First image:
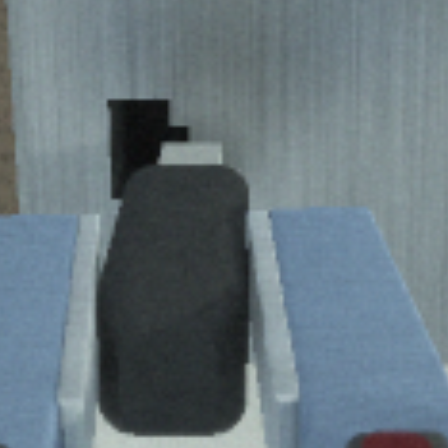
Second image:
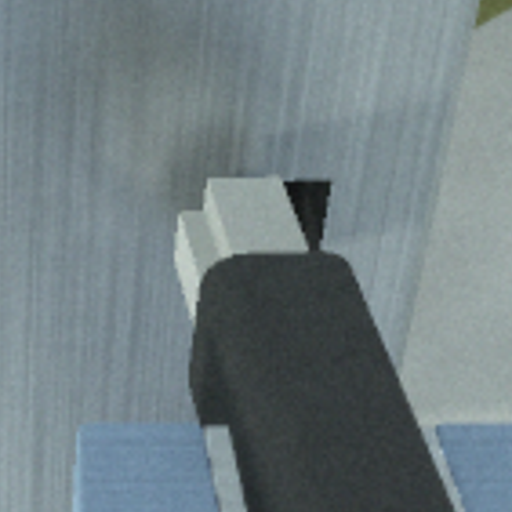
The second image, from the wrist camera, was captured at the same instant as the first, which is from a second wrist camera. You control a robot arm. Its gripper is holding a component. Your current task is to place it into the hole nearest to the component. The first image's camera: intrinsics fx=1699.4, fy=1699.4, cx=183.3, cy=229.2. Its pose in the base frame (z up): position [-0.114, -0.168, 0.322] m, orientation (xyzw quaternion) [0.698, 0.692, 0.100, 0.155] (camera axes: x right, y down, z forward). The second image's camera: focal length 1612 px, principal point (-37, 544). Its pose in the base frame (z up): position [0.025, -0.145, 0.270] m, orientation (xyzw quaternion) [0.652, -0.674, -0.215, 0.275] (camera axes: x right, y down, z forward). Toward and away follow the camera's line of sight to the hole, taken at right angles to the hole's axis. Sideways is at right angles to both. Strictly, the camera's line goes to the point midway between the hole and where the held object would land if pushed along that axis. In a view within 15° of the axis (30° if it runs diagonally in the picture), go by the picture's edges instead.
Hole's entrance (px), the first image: (140, 149)
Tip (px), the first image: (193, 192)
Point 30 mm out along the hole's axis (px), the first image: (110, 244)
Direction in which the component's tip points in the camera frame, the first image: [0.05, -0.32, 0.95]
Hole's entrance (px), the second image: (286, 237)
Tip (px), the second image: (235, 232)
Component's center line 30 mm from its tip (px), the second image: (305, 436)
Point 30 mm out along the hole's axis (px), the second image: (375, 421)
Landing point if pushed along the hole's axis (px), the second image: (224, 207)
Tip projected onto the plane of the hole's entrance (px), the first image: (196, 178)
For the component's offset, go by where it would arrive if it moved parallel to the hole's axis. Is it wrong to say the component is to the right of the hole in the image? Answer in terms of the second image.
Yes
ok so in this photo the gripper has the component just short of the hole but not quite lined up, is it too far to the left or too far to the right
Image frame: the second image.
too far to the left
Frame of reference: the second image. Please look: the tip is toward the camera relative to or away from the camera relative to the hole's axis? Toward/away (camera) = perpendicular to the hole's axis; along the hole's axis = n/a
Toward
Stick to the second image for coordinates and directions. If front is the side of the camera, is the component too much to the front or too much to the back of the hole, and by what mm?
Too much to the front, 6.1 mm.
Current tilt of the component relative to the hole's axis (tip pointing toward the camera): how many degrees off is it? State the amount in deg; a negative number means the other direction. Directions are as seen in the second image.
1
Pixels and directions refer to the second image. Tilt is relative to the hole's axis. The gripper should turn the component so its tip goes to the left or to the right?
So the tip goes to the left.
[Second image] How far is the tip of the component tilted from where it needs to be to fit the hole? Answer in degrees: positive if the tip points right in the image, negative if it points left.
+3°
